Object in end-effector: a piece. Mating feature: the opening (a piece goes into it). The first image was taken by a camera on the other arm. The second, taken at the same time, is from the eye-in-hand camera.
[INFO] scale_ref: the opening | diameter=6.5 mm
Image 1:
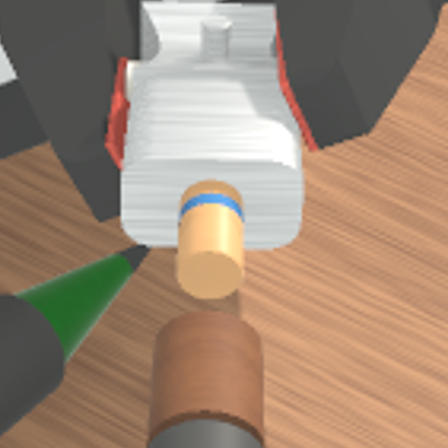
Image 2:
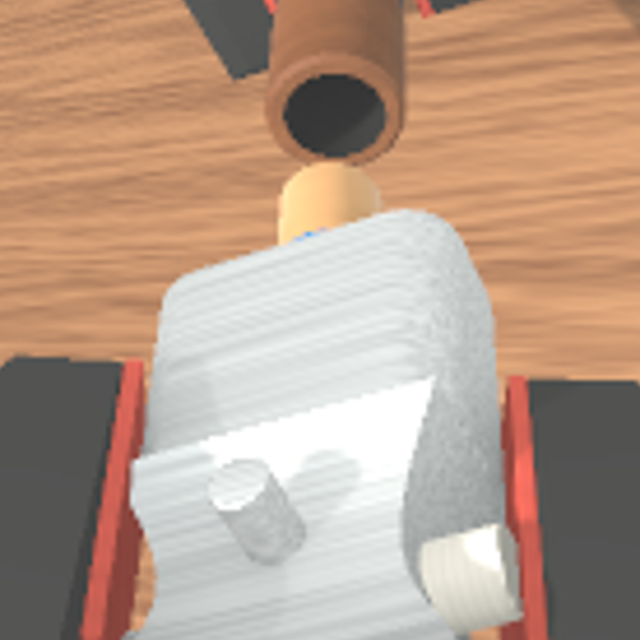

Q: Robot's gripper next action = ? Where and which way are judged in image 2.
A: It's lined up and straight, so push it straight in.

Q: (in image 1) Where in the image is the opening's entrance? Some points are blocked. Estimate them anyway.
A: [208, 346]

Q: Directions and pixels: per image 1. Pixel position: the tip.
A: [209, 275]

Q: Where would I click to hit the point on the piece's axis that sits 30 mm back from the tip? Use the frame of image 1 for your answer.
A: [214, 88]

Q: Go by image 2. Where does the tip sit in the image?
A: [331, 200]

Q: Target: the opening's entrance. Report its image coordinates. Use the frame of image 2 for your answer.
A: [335, 116]

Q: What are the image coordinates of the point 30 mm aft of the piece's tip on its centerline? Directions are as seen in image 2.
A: [315, 605]

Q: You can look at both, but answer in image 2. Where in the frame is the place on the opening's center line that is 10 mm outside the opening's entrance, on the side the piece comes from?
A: [330, 215]

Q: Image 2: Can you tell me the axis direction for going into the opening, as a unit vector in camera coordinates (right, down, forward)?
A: [0.00, -0.59, 0.81]

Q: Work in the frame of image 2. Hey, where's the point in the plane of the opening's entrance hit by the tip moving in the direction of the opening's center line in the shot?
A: [335, 115]

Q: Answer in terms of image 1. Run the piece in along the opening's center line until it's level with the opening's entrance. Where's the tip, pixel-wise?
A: [208, 346]
